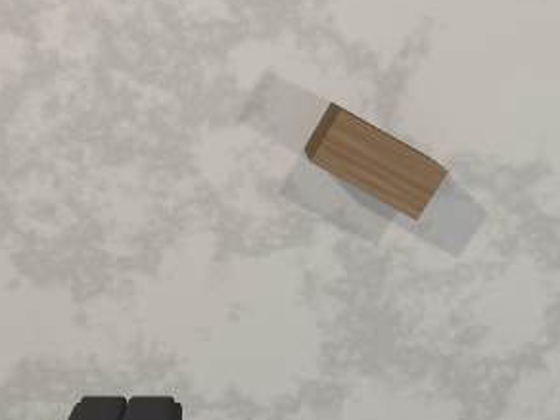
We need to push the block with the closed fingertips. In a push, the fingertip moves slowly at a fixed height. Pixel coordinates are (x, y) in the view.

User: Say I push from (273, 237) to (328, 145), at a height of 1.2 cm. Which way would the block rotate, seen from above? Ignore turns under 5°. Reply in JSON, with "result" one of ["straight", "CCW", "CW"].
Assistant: {"result": "CW"}
